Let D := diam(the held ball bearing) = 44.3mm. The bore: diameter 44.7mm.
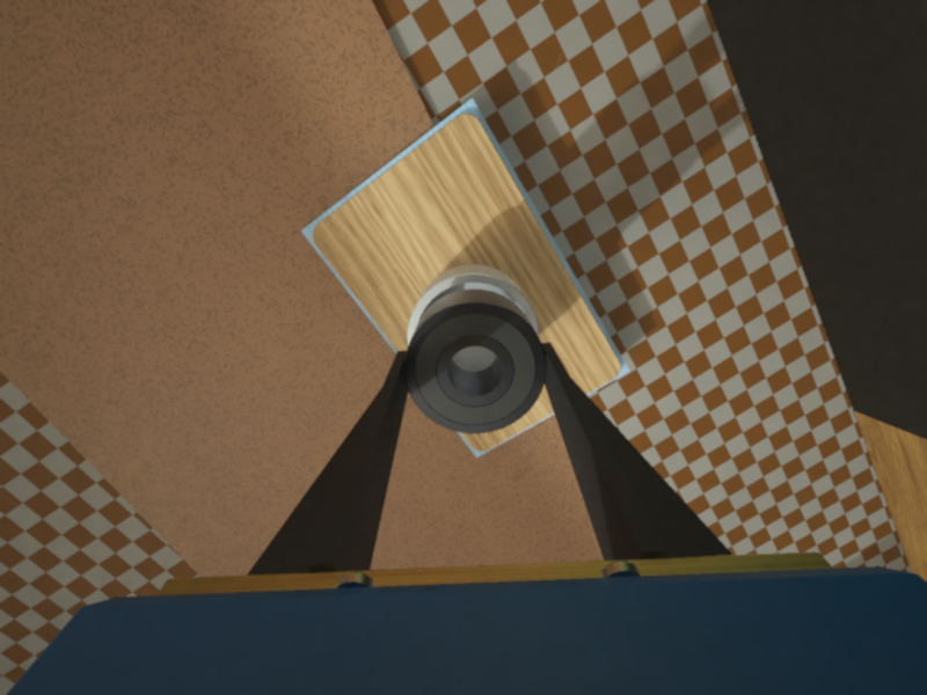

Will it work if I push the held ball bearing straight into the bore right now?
Yes. It's lined up and straight, so guide it straight in.
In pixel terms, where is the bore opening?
(473, 340)
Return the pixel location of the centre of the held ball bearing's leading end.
(473, 350)
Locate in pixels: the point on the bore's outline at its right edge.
(530, 336)
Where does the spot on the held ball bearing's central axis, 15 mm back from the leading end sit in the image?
(474, 365)
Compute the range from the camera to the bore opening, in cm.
15.0 cm
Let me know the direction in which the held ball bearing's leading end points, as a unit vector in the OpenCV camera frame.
[0.01, -0.33, 0.95]
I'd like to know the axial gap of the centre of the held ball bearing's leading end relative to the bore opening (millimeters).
12
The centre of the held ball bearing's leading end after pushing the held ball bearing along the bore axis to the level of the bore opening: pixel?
(473, 340)
